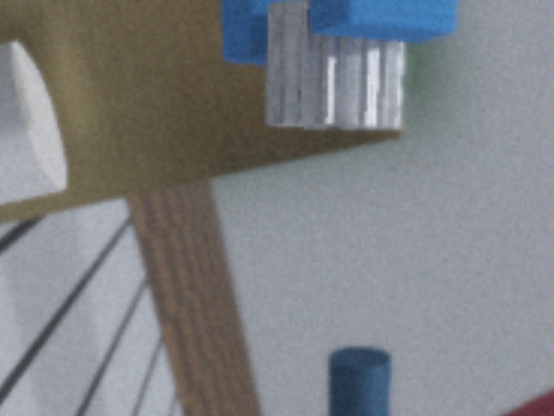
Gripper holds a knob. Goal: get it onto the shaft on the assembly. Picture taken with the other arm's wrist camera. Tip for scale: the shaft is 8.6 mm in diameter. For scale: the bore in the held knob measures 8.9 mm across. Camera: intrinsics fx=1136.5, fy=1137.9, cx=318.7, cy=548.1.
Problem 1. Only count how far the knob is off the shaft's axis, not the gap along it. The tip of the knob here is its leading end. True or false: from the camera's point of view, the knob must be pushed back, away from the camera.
False
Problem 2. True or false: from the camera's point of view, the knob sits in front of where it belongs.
False
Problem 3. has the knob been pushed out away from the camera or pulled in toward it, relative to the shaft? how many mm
pushed out away from the camera, 7 mm
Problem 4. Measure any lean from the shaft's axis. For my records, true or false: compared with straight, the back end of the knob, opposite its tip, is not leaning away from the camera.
False
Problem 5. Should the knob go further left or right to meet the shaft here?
right
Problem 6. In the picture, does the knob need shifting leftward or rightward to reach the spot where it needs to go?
It needs shifting rightward.
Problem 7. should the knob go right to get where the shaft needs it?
yes
